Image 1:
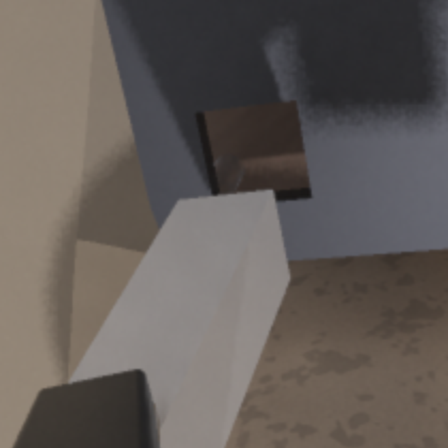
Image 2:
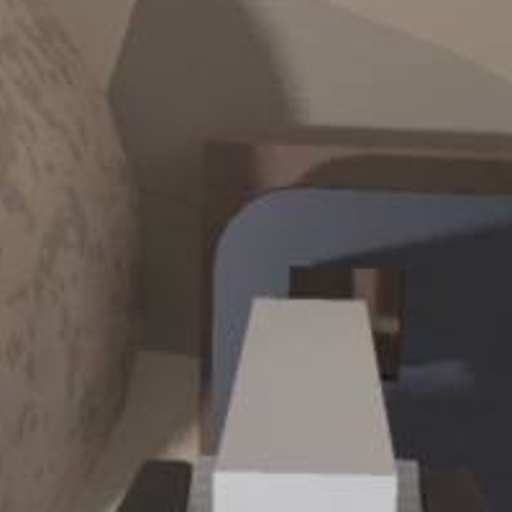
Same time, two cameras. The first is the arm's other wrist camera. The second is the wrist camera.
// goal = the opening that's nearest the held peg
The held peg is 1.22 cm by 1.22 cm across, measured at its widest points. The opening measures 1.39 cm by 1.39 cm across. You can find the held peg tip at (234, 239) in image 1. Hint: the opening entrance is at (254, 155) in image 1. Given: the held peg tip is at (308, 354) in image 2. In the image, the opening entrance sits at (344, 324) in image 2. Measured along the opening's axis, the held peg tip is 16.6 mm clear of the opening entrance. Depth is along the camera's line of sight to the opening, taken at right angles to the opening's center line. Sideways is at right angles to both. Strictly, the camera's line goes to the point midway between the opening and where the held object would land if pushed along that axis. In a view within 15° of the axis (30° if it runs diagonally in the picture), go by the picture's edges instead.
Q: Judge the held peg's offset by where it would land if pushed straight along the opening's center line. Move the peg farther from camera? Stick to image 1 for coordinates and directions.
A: No
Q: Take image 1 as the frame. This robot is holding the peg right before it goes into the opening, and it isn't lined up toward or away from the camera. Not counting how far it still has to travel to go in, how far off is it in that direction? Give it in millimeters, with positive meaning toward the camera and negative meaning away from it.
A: -3.4 mm
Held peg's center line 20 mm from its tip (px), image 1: (195, 318)
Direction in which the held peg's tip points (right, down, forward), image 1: [0.28, -0.56, 0.78]
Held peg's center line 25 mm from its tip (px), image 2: (307, 410)
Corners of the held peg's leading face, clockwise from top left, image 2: (254, 298), (365, 301), (361, 408), (252, 405)
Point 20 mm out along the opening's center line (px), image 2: (347, 360)
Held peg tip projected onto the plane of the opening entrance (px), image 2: (309, 325)
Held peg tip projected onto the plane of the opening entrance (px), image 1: (261, 185)
